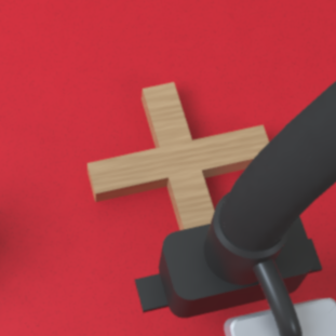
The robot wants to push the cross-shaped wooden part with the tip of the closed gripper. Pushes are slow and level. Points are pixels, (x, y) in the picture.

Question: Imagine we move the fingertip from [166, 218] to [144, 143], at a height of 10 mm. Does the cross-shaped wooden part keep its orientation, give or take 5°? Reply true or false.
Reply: false
